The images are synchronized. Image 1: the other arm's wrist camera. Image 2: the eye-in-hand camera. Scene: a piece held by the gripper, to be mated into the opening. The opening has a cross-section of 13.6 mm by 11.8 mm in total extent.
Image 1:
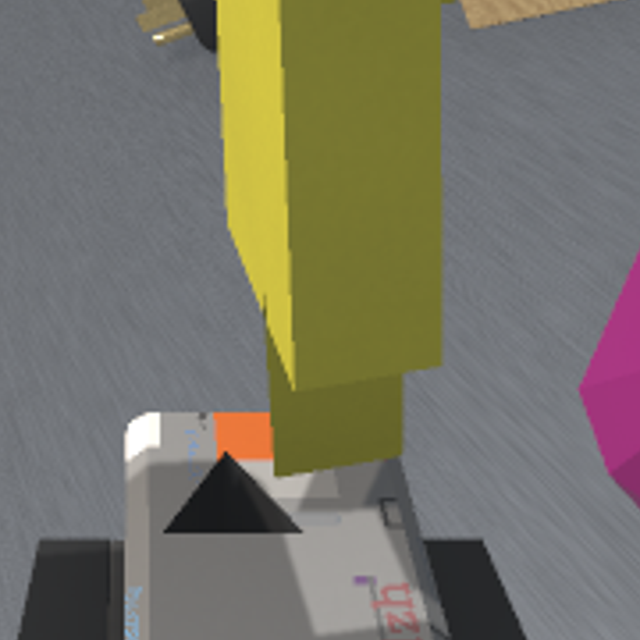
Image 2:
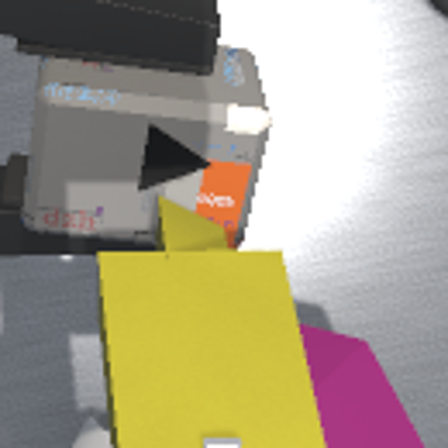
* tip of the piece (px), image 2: x=179, y=226
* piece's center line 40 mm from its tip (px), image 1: x=316, y=67
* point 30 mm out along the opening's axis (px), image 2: x=176, y=270
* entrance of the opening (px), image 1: x=230, y=503
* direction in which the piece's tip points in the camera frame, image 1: [0.11, 0.84, 0.52]
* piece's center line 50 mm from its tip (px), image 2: x=209, y=417
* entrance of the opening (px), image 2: x=167, y=160
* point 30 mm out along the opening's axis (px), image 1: x=245, y=243

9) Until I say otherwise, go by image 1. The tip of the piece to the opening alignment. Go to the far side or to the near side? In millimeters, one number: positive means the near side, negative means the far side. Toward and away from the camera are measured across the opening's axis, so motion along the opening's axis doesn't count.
4.9

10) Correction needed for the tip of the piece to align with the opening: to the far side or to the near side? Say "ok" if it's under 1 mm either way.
near side
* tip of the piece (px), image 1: x=328, y=444
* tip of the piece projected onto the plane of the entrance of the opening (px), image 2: x=177, y=210

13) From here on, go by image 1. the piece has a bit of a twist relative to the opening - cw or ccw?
ccw

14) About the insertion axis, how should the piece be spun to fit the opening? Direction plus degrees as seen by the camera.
CW 8°
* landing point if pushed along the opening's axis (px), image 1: x=324, y=479

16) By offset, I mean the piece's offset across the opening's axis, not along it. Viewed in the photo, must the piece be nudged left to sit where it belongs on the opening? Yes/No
Yes

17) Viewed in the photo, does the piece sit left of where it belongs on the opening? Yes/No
No

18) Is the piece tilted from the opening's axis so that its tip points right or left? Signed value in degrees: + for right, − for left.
6

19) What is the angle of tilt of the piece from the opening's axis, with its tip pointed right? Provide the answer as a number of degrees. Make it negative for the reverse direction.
6
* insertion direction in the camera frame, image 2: [0.00, -0.53, 0.84]

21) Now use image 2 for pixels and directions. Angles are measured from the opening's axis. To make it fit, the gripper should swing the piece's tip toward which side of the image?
Right

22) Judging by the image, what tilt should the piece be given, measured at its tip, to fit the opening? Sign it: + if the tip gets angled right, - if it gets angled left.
2°
